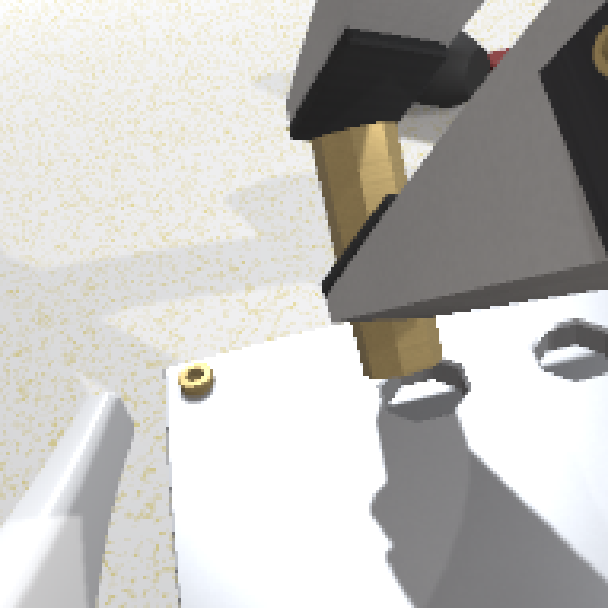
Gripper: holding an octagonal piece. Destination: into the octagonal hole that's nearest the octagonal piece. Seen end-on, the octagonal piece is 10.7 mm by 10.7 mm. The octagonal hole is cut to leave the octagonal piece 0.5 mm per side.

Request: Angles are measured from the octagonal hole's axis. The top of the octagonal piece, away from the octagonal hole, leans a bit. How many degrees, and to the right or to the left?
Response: 5° to the left
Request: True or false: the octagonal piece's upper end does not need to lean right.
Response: false
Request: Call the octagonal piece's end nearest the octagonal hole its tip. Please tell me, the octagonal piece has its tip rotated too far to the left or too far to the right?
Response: Too far to the right.
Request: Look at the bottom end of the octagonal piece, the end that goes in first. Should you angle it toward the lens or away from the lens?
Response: away
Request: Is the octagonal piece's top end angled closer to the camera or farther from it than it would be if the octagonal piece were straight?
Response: It's angled farther from the camera.
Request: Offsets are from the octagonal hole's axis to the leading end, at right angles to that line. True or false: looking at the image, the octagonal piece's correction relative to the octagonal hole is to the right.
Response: True
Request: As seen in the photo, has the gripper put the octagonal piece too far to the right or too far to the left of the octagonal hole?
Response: It has put it too far to the left.
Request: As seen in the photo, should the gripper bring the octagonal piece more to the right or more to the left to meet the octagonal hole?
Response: It should bring it more to the right.
